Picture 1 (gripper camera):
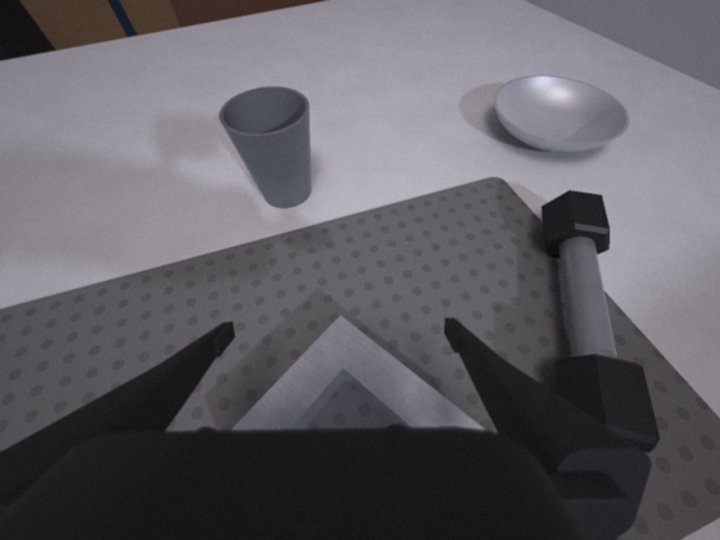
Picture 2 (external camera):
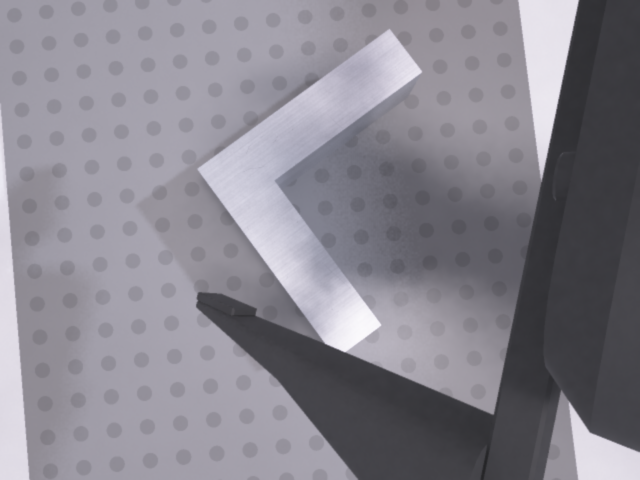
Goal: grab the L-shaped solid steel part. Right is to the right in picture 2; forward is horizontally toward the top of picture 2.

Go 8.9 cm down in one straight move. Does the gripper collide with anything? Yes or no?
Yes
